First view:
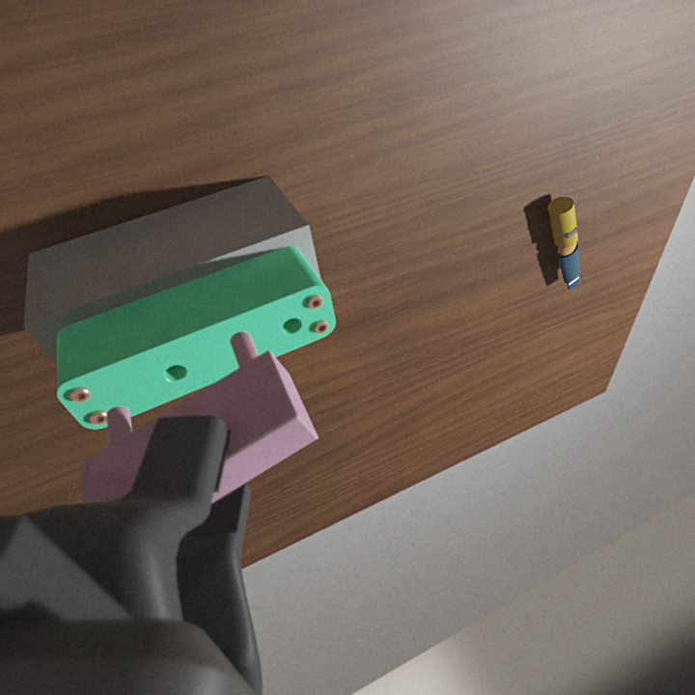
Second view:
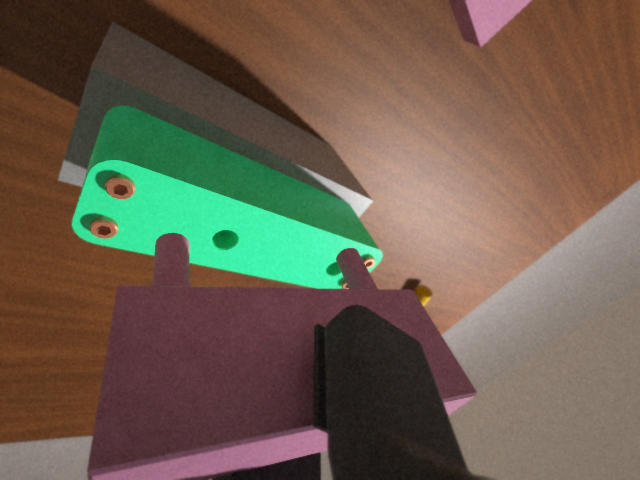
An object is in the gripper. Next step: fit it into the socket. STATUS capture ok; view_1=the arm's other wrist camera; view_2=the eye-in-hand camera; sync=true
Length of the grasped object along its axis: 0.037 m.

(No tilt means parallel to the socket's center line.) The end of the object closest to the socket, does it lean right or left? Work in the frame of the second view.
It leans right.
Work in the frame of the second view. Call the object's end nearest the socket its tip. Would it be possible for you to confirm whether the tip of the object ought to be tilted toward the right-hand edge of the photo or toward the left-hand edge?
It ought to be tilted toward the left-hand edge.
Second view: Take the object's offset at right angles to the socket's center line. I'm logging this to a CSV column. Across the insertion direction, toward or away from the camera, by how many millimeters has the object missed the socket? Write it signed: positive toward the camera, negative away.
19.6
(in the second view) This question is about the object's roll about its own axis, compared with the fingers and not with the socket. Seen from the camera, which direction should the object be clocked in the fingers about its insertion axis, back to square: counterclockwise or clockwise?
clockwise
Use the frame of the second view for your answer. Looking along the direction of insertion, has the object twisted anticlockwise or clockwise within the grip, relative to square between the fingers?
anticlockwise
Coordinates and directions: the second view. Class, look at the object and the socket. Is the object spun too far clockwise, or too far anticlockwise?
anticlockwise
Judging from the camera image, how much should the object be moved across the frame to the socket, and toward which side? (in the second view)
3.2 mm toward the right
